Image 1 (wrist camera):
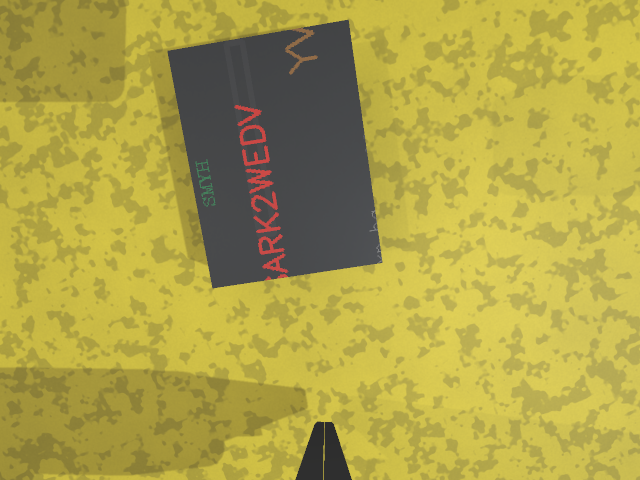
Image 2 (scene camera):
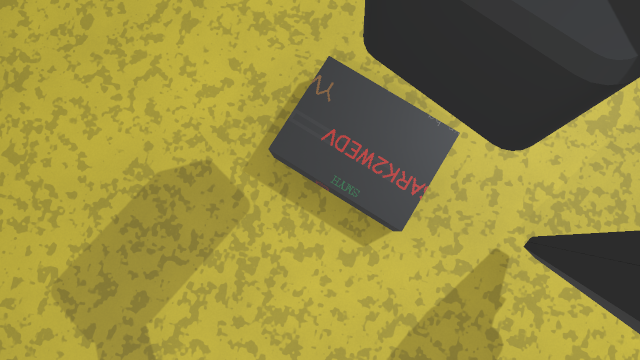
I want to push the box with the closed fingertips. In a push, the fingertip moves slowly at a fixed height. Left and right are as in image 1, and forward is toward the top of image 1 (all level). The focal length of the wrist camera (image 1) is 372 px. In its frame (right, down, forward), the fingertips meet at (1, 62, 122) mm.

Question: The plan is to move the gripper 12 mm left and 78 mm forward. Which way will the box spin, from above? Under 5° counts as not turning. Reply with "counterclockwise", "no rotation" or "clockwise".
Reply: no rotation
